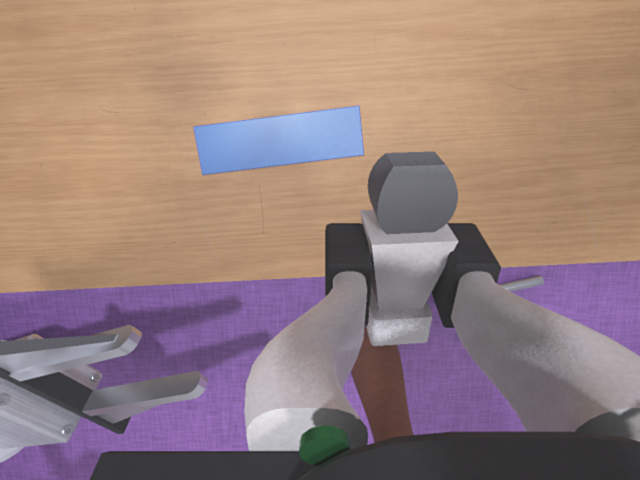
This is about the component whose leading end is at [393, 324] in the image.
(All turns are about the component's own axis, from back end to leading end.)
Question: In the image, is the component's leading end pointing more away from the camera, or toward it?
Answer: away
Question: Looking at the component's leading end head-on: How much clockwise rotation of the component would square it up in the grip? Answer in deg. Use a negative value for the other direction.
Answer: -5
